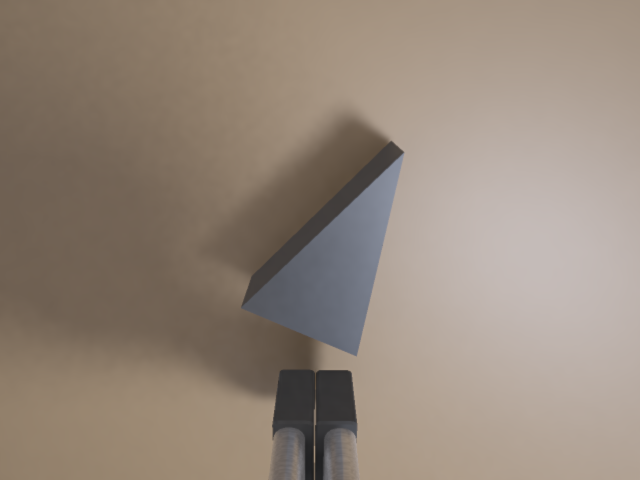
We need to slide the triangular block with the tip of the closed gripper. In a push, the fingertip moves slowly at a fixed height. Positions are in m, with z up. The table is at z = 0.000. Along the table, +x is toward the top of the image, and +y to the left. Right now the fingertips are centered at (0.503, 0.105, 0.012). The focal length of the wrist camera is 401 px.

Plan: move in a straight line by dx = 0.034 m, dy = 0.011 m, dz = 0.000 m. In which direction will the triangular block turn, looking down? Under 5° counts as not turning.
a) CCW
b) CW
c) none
b

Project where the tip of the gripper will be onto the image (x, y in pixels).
(269, 299)

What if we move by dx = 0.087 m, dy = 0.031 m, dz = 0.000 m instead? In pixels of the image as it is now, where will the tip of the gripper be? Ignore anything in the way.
(157, 65)

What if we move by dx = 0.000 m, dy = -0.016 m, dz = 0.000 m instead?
(373, 405)
